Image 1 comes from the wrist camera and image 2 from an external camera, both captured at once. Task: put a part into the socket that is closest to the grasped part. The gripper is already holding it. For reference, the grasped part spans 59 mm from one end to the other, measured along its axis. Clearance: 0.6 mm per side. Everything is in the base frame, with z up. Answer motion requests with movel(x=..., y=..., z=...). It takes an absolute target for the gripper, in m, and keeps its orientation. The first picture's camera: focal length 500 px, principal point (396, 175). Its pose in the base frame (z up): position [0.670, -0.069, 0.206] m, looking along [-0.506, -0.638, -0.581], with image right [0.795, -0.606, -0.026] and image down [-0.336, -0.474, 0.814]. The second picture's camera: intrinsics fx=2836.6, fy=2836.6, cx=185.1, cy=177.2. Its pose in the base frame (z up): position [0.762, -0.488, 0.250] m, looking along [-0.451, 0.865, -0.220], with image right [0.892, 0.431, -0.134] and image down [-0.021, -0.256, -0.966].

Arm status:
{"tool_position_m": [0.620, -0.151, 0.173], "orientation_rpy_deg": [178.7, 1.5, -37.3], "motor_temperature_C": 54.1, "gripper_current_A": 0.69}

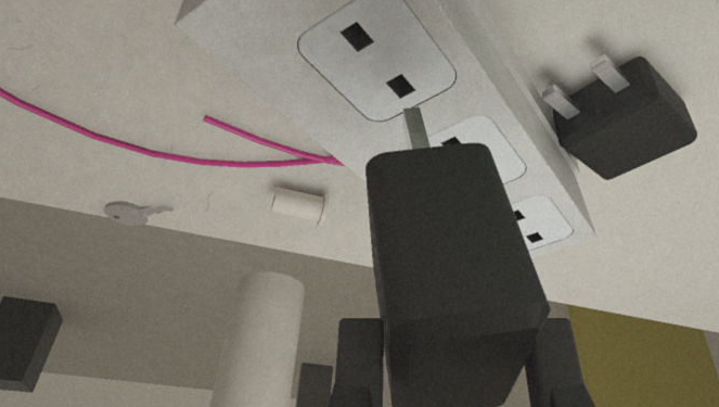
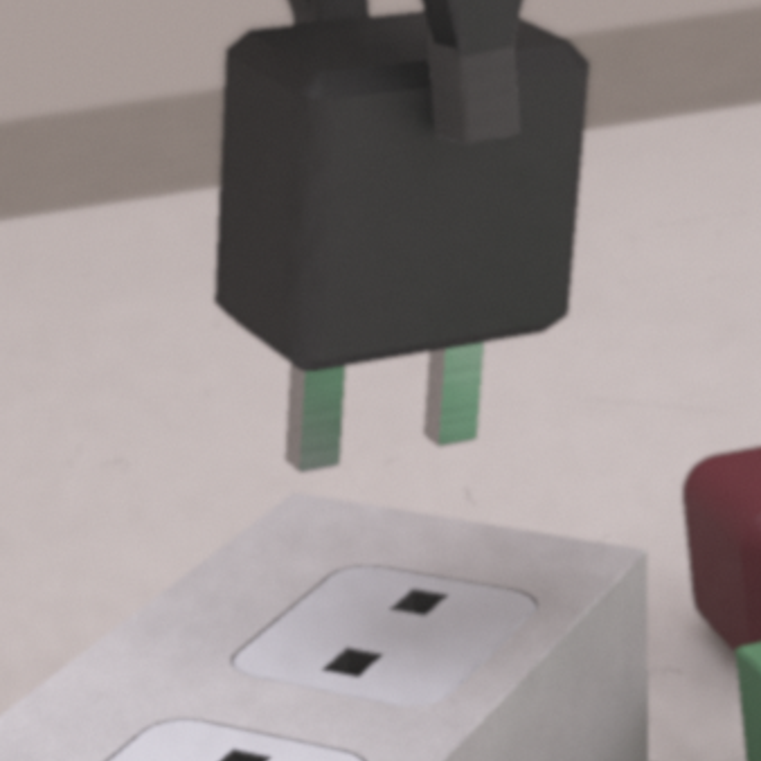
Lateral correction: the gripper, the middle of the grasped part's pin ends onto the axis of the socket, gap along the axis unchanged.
movel(x=0.617, y=-0.144, z=0.173)
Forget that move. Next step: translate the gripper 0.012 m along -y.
movel(x=0.620, y=-0.163, z=0.173)
